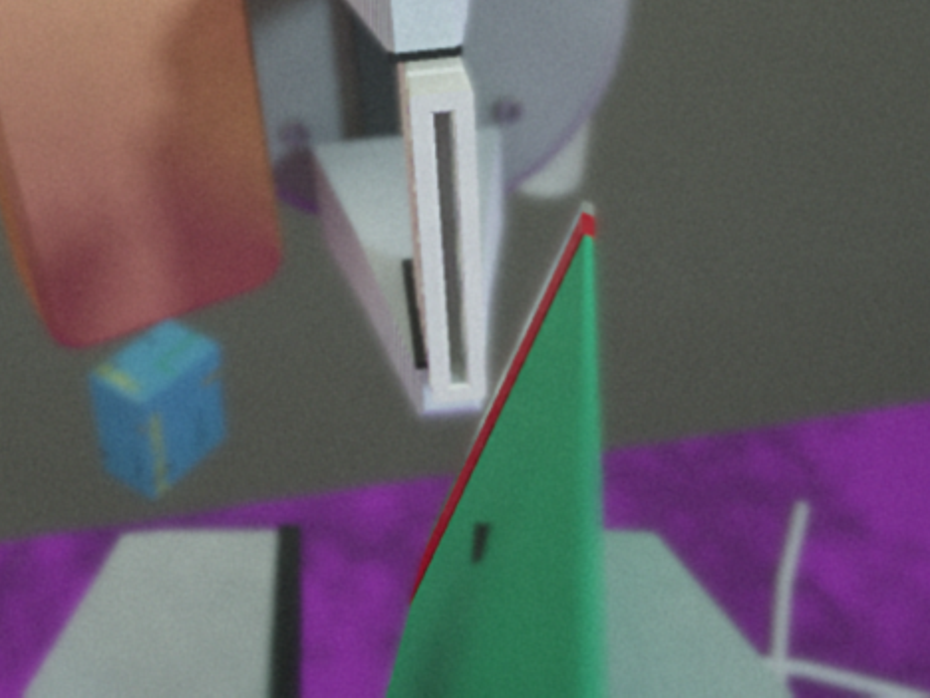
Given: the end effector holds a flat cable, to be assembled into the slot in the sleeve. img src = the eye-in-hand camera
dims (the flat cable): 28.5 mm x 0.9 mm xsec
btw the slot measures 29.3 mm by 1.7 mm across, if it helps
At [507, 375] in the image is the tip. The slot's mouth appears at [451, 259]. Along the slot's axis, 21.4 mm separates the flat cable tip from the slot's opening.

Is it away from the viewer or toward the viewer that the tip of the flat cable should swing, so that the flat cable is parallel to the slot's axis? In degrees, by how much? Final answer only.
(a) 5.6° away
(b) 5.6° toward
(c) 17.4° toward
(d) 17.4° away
c

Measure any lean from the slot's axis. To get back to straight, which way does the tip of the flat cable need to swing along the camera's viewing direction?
Toward the camera

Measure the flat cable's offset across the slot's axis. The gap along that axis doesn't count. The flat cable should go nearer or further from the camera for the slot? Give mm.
Further, 1.9 mm.

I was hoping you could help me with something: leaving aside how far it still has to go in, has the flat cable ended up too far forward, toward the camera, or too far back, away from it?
forward

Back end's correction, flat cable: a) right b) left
a

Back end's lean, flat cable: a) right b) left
b

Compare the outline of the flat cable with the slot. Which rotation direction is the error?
Clockwise

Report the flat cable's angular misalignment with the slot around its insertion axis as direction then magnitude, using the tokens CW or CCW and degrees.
CW 25.0
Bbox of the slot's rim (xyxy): [433, 112, 467, 386]
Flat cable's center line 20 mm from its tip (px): [479, 513]
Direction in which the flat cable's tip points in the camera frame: [0.25, -0.22, 0.94]
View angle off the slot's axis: 30.6°
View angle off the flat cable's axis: 22.1°
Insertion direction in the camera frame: [0.00, -0.46, 0.89]
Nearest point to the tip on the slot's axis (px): [483, 402]
